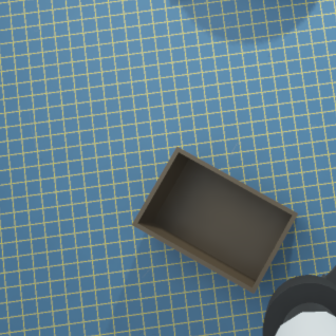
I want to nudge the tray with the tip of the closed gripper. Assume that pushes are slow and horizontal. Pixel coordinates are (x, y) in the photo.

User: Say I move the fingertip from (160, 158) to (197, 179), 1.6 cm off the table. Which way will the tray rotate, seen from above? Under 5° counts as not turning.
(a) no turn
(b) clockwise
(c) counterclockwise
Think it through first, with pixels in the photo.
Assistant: In the photo, it goes mostly right.
The center of mass is at (220, 218).
The push's line passes above the center of mass.
Pushing right, above the center of mass, turns it clockwise.
Answer: b
